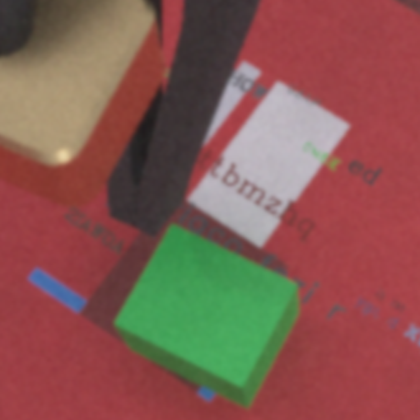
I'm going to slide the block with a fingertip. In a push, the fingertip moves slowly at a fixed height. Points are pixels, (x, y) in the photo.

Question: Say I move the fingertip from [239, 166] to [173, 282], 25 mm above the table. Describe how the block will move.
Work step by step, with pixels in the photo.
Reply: In the photo, it goes mostly down.
The center of mass is at [211, 318]. Projected to the push's height, it's at [208, 310].
The push's line passes left of the center of mass.
Pushing down, left of the center of mass, turns it counterclockwise.
Answer: It slides, and turns counterclockwise by about 25° (seen from above).
